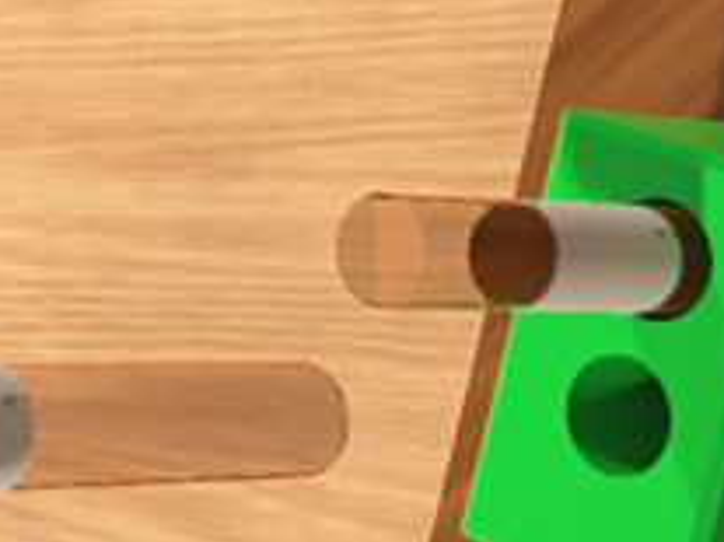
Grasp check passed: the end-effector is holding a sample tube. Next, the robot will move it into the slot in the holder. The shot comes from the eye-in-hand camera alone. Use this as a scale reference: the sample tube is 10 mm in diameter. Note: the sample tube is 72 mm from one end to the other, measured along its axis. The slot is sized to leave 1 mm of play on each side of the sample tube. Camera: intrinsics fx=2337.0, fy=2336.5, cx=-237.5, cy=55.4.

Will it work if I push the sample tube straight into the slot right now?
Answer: Yes. It's lined up and straight, so slide it straight in.
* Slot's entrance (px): [617, 415]
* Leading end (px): [309, 419]
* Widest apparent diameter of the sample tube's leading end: 105 px
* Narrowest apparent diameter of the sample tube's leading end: 77 px
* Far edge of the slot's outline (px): [565, 416]
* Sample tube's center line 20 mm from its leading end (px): [140, 423]
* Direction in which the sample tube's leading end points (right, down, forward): [0.83, 0.07, 0.56]
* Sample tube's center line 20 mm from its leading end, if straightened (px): [140, 423]
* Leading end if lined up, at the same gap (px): [312, 423]
